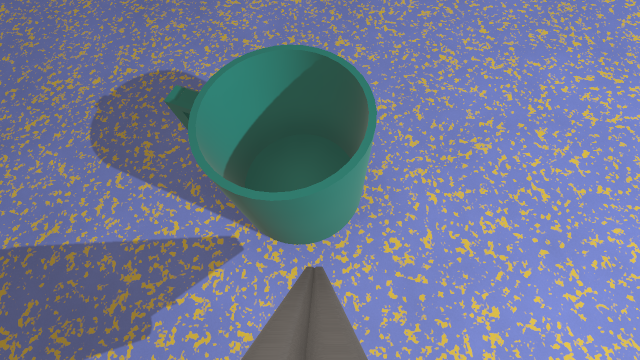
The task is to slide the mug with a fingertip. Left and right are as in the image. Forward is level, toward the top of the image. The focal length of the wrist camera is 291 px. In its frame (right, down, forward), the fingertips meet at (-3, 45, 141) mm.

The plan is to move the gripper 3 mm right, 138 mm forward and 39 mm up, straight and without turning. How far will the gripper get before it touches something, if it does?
About 22 mm
